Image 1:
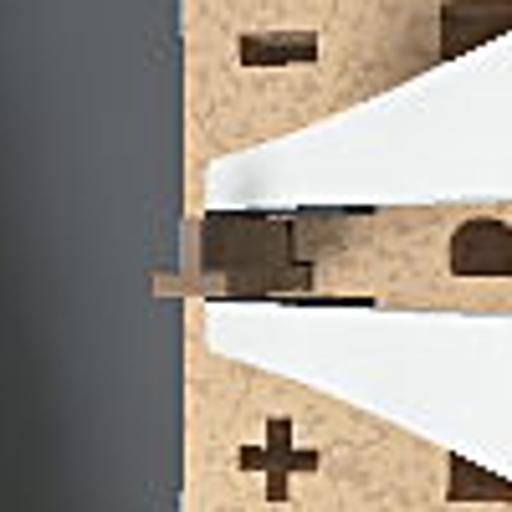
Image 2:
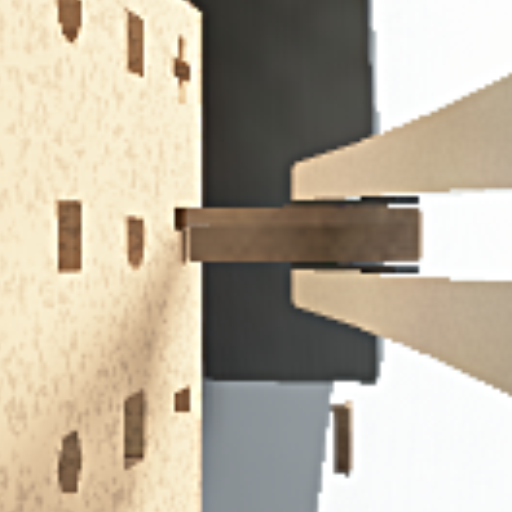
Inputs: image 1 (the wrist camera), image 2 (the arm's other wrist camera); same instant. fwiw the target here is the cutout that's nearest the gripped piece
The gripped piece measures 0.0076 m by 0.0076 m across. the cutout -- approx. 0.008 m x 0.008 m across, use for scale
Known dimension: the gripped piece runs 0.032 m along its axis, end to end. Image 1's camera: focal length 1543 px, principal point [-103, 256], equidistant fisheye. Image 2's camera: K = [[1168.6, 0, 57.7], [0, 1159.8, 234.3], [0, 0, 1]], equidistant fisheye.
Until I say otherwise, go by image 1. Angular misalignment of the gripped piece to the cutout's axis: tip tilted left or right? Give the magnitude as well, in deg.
0°
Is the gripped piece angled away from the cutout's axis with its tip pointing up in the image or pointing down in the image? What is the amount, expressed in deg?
0°
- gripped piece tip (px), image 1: [278, 255]
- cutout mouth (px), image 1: [280, 254]
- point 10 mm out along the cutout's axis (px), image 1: [257, 254]
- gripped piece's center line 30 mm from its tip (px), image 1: [198, 256]
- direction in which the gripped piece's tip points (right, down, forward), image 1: [0.48, 0.00, 0.87]
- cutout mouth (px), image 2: [182, 236]
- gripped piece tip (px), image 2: [190, 235]
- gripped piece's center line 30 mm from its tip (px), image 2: [405, 234]
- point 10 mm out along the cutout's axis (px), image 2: [253, 236]
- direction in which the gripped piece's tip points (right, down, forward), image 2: [-0.94, 0.00, 0.34]
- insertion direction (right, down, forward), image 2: [-0.94, 0.00, 0.34]
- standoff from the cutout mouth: 1 mm
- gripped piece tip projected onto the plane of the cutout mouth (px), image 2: [182, 235]
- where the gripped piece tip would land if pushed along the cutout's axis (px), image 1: [280, 255]
